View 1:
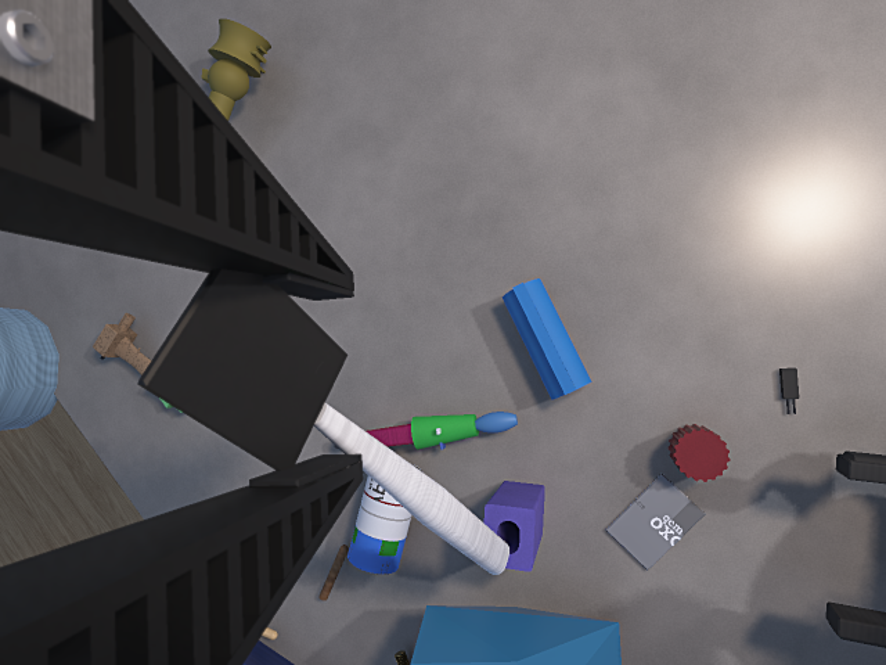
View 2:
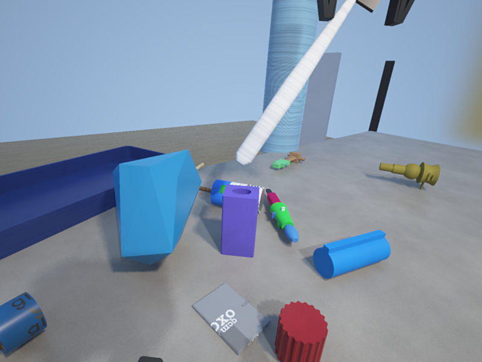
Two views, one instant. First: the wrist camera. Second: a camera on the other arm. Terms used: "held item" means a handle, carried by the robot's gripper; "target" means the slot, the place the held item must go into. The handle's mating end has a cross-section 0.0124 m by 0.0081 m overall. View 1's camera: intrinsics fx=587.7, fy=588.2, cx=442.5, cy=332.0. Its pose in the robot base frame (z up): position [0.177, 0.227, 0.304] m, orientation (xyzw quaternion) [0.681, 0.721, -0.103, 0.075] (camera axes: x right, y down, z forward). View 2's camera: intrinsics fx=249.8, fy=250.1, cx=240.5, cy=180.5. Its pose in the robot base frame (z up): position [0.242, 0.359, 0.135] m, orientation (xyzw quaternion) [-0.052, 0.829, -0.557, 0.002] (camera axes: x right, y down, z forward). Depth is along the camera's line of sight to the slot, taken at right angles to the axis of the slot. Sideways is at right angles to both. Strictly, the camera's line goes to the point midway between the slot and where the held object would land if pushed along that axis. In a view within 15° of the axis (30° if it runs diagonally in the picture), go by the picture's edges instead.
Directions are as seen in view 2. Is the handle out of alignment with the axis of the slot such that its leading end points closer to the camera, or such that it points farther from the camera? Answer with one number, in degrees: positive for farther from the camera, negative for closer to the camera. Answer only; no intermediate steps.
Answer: -13.7

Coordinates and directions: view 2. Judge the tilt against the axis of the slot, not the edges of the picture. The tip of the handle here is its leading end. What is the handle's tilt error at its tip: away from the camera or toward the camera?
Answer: The tip is off by 13.7° toward the camera.

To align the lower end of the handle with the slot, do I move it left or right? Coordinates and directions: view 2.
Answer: Right

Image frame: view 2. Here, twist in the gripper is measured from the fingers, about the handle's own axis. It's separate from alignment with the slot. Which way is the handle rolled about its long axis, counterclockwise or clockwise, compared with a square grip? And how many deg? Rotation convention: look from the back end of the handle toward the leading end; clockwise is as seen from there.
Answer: 10.2° clockwise

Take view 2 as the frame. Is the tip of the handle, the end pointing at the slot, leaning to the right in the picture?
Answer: No

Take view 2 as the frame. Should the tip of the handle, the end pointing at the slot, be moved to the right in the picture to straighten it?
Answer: Yes
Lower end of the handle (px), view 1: (501, 560)
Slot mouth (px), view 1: (508, 537)
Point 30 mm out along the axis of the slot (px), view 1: (496, 561)
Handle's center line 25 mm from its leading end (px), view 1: (476, 540)
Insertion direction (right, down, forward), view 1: [0.25, 0.05, 0.97]
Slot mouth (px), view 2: (241, 191)
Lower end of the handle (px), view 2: (240, 162)
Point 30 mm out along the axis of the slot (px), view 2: (244, 150)
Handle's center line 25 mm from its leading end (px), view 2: (261, 131)
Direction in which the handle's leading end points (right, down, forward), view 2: [-0.57, 0.81, 0.13]
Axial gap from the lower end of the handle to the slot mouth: 22 mm
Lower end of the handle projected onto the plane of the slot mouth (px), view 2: (238, 191)
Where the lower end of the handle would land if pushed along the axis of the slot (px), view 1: (509, 543)

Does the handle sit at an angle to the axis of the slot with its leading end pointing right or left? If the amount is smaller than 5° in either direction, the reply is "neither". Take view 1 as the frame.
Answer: Right

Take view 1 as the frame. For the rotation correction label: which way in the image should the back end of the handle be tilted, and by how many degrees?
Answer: Right, 24.0°
